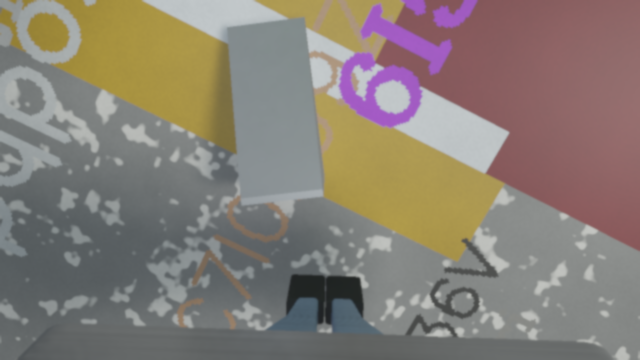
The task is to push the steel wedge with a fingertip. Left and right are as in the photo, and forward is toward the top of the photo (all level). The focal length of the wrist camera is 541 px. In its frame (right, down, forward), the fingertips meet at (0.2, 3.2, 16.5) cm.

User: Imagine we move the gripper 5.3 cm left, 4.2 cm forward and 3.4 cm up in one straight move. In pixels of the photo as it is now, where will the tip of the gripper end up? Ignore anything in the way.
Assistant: (88, 176)

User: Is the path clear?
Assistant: Yes.

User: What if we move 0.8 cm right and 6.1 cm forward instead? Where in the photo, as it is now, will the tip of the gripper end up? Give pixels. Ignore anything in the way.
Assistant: (356, 84)

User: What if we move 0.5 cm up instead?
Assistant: (325, 293)
